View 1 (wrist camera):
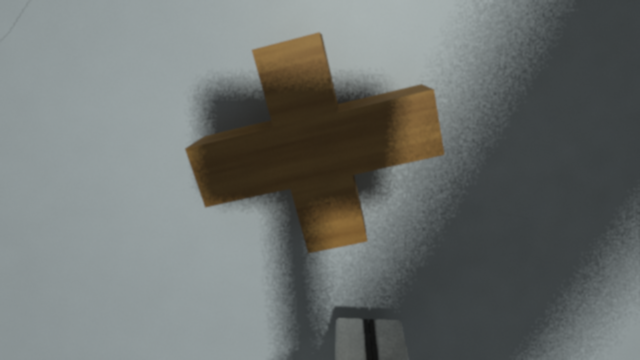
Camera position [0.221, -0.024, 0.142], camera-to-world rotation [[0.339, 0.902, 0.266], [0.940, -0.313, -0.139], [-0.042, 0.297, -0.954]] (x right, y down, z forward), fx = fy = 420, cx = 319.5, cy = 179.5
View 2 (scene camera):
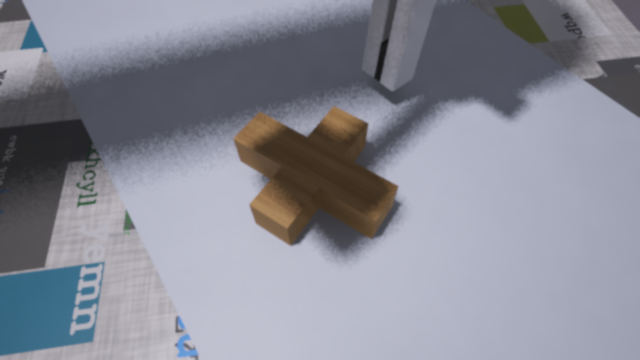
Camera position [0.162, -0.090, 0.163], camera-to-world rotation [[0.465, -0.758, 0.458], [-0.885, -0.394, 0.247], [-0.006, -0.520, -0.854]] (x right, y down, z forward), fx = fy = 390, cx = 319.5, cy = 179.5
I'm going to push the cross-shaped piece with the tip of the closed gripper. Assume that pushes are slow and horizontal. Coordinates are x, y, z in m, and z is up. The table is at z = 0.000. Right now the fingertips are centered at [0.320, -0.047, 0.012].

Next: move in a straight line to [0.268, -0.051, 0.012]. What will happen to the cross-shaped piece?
It slides, and turns clockwise by about 15° (seen from above).

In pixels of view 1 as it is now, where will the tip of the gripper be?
[308, 215]

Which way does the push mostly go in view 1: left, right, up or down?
up

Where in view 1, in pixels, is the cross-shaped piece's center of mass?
[315, 144]
